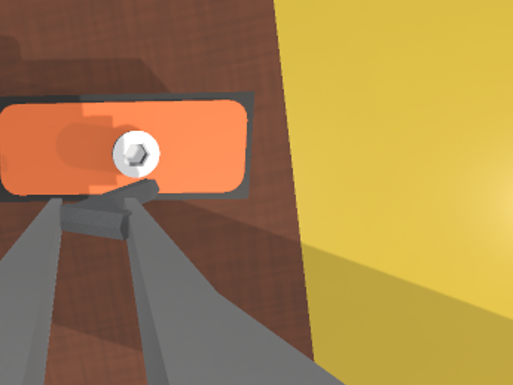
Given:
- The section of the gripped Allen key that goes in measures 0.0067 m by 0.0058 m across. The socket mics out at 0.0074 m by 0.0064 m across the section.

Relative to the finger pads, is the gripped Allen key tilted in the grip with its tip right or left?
right
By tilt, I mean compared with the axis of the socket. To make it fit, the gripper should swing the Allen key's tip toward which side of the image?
Left
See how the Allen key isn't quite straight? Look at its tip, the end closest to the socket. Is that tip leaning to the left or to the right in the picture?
Right
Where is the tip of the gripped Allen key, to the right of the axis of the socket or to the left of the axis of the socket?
right
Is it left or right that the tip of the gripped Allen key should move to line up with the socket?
left
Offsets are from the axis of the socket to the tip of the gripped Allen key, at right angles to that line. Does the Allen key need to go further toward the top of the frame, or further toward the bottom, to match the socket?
Further toward the top
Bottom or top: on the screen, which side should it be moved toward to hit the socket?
top
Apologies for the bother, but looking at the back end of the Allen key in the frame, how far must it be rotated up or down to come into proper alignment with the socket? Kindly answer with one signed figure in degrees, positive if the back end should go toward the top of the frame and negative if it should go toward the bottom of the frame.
+4.6°
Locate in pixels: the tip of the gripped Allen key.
[150, 188]
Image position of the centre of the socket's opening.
[136, 154]
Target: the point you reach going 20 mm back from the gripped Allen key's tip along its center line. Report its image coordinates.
[116, 201]
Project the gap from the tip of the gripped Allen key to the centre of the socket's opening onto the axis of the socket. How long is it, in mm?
Can't tell exactly when looking along the axis: about 2 to 18 mm. A look from the side would settle it.
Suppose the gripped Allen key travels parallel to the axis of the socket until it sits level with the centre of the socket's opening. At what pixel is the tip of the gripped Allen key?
[145, 183]
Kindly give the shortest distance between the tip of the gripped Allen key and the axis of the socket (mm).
9.9 mm
